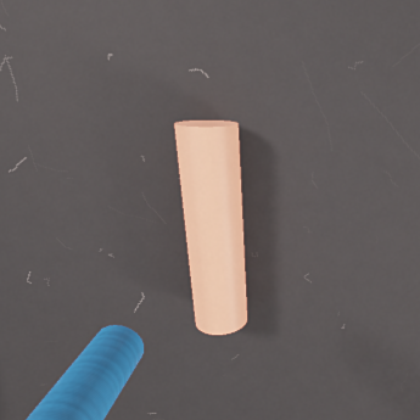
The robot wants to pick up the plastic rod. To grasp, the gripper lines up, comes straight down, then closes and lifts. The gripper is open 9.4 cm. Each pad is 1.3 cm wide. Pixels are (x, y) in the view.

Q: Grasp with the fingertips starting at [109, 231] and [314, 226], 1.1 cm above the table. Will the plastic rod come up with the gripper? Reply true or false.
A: true
